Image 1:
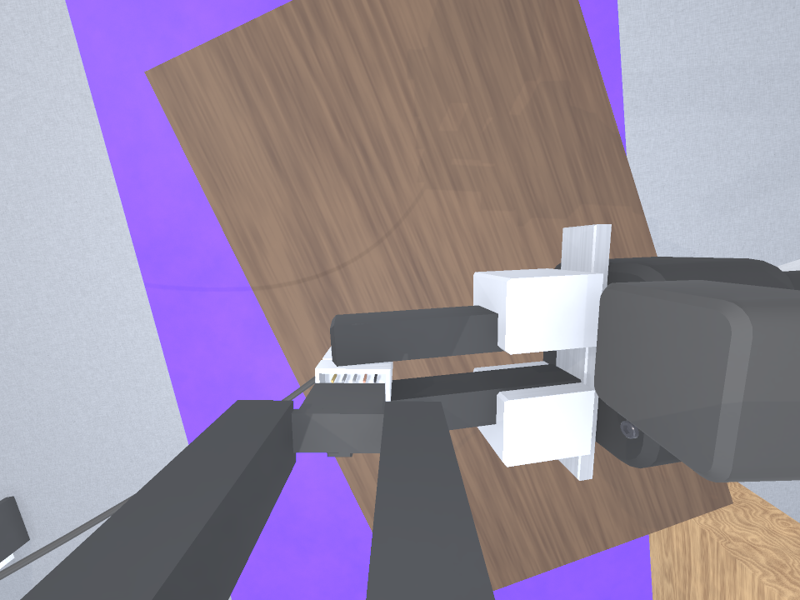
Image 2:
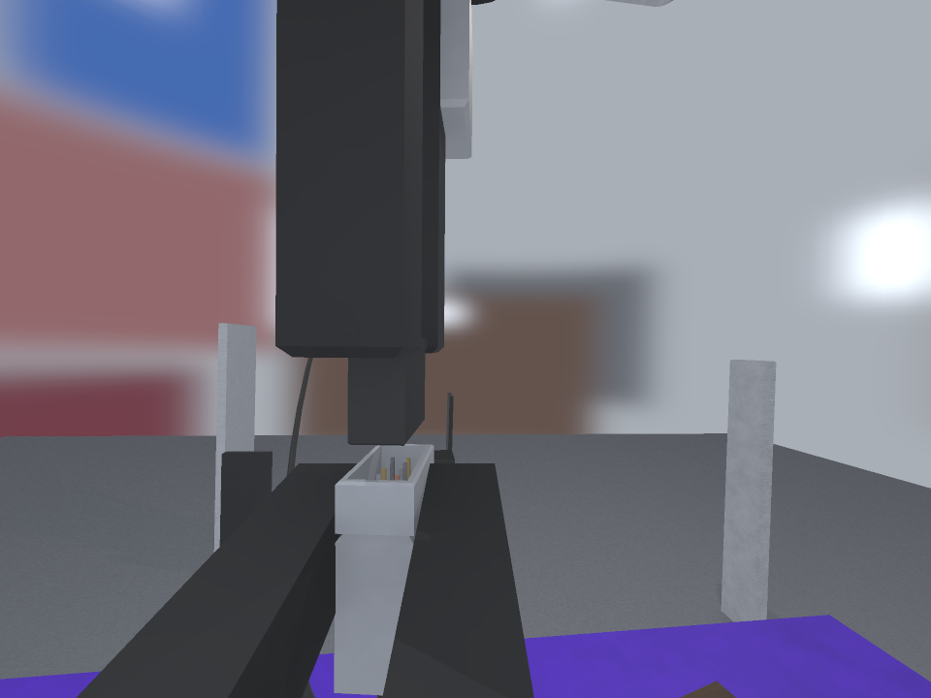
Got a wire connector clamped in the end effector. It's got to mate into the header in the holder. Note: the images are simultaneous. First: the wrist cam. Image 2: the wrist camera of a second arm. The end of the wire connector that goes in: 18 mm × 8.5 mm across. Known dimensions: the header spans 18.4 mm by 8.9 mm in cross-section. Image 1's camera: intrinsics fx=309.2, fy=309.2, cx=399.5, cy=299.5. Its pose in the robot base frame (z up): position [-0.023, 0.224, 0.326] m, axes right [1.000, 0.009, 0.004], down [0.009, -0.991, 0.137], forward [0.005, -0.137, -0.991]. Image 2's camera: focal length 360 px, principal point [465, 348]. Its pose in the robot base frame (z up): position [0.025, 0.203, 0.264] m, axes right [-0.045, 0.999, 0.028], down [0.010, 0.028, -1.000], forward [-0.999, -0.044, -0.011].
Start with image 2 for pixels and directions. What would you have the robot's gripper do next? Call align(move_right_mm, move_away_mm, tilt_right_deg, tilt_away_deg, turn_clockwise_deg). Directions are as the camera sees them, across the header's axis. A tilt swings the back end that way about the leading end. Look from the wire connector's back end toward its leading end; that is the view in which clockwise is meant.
align(0.2, 0.1, 0, 0, 0)
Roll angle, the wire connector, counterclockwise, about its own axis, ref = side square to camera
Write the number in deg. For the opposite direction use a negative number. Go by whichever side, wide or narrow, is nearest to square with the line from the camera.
-14
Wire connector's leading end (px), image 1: [350, 397]
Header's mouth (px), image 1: [352, 389]
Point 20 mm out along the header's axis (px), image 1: [338, 430]
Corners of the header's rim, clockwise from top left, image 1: [319, 373], [386, 374], [385, 404], [320, 403]
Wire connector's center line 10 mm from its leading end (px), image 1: [343, 418]
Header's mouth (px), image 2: [392, 459]
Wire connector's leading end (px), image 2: [391, 431]
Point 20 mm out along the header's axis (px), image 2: [393, 343]
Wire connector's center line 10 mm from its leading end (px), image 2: [392, 372]
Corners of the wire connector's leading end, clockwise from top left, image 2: [347, 445], [381, 420], [424, 420], [405, 446]
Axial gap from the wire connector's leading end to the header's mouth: 5.0 mm
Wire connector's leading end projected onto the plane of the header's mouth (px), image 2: [391, 460]
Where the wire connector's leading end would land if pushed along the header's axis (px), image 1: [353, 389]
